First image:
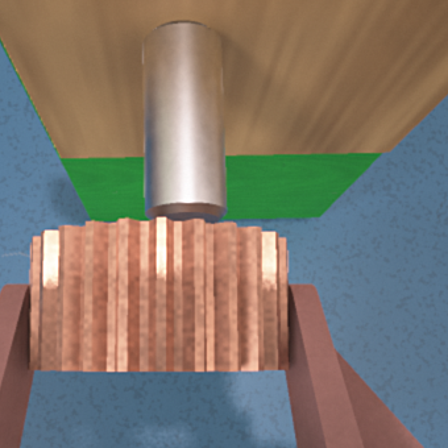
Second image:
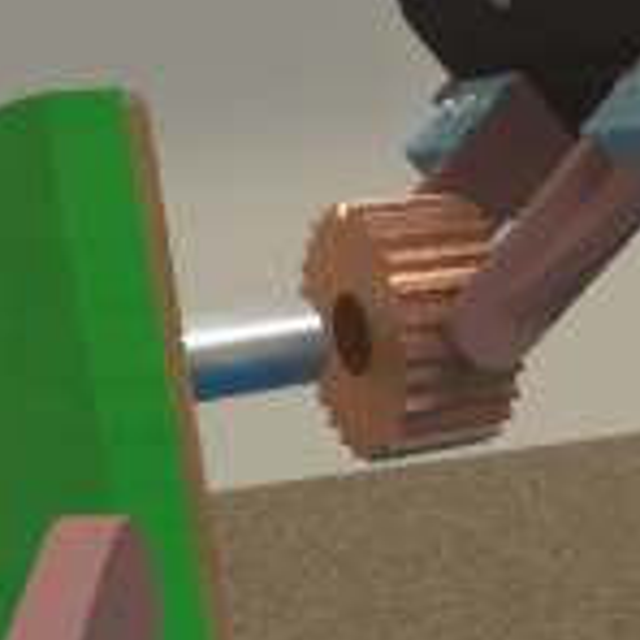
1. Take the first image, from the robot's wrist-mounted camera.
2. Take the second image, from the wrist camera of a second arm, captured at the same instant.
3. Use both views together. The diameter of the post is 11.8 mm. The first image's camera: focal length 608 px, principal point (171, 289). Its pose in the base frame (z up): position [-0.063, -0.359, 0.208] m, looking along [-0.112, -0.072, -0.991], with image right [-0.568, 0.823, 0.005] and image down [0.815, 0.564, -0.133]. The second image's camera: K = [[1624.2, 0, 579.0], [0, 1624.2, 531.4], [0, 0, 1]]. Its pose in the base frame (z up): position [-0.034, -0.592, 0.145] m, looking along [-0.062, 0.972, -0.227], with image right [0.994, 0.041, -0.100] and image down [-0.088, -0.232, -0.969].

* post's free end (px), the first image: (186, 220)
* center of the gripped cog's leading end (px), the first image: (159, 246)
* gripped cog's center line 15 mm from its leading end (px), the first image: (159, 353)
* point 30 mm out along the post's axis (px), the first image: (191, 435)
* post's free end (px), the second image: (315, 339)
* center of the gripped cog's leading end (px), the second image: (351, 335)
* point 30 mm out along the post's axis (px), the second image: (500, 310)
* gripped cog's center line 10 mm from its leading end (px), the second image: (416, 326)
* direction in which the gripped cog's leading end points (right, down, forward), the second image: [-0.84, 0.19, -0.51]
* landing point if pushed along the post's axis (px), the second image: (326, 339)
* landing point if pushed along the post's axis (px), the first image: (159, 220)

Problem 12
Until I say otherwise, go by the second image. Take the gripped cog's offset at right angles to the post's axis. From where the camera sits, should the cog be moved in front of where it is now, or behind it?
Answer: behind

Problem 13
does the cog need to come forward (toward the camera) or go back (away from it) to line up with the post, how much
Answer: back, 4 mm

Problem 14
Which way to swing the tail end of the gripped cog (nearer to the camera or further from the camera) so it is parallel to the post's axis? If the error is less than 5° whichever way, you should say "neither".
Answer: neither

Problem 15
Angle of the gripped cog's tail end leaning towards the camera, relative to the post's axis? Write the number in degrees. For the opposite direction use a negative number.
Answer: +1

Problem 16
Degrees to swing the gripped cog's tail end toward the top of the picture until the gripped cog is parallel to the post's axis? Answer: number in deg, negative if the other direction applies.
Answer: +1

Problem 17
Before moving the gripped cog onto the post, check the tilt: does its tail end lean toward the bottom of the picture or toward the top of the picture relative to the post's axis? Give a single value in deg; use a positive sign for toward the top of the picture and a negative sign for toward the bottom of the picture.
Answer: -1
